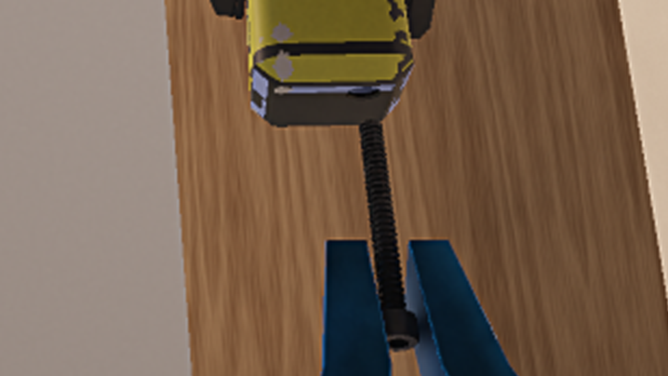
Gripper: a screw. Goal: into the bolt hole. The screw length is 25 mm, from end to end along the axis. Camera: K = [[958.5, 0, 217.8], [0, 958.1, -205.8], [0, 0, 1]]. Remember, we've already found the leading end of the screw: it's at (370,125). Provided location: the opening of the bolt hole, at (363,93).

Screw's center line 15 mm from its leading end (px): (385,246)
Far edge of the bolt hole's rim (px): (364,99)
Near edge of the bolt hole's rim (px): (362,87)
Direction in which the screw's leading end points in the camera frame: [0.01, -0.63, 0.78]
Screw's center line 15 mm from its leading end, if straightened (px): (386,257)
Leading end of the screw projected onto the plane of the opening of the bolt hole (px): (366,92)
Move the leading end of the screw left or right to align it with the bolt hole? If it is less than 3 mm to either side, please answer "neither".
neither
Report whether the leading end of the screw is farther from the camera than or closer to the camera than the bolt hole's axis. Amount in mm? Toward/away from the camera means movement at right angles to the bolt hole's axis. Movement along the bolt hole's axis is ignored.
0.1 mm closer
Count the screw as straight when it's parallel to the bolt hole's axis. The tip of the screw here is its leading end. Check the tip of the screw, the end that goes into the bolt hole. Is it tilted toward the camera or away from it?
Away from it
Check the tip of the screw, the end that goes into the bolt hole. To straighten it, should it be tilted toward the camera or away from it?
Toward the camera
